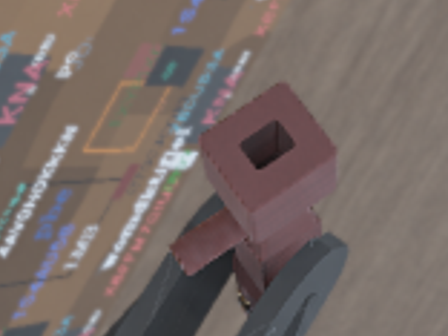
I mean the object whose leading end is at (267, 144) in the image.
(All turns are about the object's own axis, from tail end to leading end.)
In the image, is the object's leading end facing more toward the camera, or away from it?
toward
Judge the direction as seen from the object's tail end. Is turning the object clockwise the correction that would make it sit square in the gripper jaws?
yes
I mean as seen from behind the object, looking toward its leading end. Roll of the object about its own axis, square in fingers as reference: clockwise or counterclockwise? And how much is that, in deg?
17.0 degrees counterclockwise
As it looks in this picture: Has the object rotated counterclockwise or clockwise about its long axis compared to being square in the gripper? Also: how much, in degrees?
17.0 degrees clockwise
